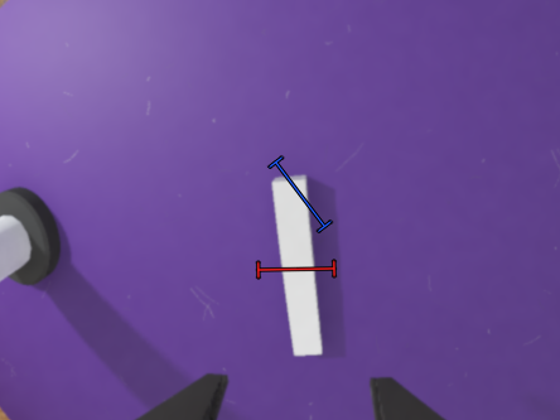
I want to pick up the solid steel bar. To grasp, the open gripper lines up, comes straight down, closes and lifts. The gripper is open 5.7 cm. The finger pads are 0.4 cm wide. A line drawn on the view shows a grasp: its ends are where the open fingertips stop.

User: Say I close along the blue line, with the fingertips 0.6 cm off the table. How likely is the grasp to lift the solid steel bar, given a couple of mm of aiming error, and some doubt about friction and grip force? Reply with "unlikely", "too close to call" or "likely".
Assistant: unlikely
